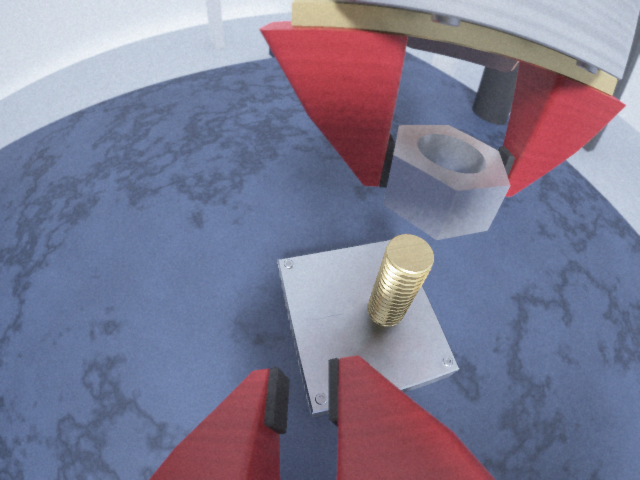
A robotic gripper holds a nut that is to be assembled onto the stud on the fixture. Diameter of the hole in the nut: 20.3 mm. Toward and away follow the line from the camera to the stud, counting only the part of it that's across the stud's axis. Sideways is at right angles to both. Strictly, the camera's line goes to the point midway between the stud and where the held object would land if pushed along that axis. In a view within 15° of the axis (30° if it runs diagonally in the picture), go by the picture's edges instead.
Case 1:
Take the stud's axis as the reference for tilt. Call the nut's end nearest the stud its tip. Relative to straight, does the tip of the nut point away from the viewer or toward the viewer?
toward
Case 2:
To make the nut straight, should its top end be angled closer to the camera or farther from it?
It should be angled closer to the camera.
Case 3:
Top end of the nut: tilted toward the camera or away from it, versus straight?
Away
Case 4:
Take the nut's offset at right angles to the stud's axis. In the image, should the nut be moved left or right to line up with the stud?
Left
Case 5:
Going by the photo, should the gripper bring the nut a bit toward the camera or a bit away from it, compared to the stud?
A bit away from the camera, 3 mm.
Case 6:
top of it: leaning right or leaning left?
left
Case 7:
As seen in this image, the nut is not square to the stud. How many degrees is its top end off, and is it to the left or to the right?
2 degrees, to the left
